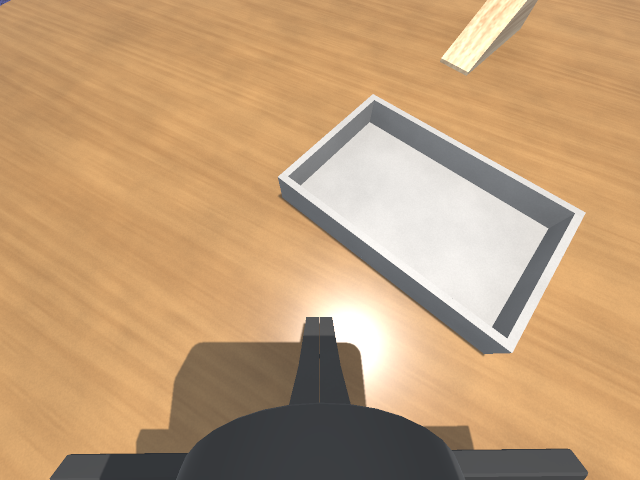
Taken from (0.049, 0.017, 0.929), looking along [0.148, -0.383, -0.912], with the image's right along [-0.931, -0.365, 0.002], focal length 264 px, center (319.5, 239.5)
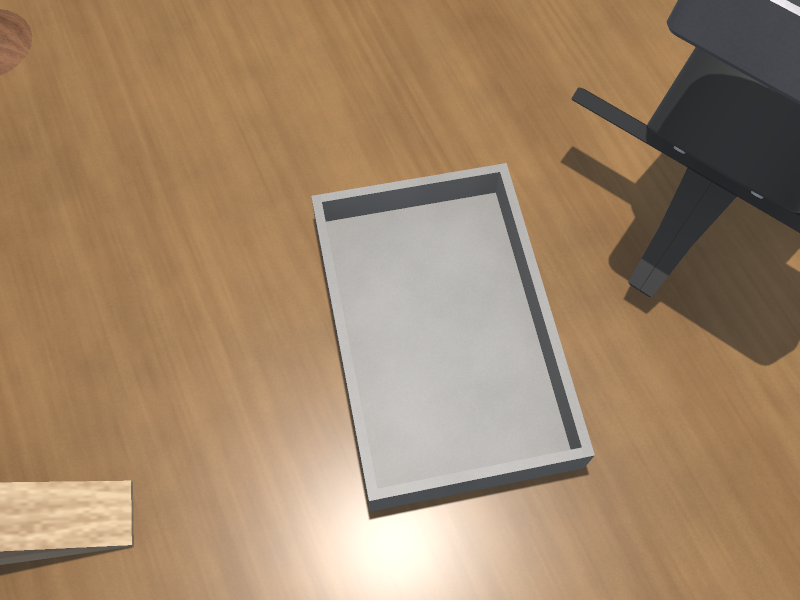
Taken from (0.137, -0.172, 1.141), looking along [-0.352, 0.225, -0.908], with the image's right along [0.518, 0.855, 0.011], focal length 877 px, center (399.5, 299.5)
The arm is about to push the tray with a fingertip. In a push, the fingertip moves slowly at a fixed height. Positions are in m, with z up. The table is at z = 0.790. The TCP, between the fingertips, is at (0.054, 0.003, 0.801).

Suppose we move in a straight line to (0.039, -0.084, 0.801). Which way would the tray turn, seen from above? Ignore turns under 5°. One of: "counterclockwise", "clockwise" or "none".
clockwise
